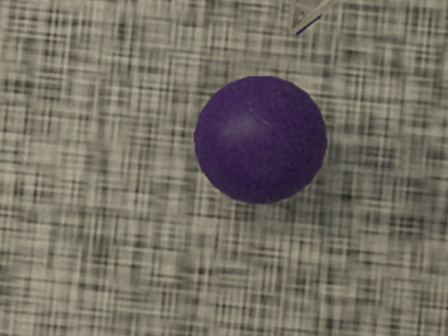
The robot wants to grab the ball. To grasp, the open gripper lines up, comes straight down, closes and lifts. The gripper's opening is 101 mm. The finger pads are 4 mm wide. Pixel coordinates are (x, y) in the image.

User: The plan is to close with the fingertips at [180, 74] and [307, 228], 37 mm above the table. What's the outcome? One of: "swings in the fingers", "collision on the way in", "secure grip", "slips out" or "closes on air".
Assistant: secure grip
